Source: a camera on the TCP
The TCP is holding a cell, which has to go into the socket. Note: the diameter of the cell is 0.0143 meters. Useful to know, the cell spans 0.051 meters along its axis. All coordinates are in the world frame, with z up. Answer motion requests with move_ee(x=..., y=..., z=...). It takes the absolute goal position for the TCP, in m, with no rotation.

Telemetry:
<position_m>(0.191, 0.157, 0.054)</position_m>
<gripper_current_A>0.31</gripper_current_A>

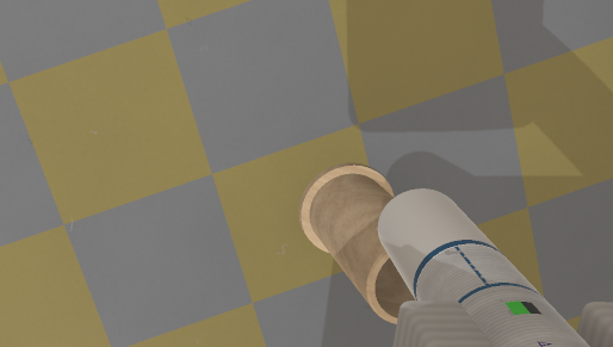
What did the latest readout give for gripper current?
0.31 A
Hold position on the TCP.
move_ee(x=0.191, y=0.157, z=0.054)
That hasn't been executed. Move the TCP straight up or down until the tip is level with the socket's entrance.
move_ee(x=0.191, y=0.157, z=0.048)
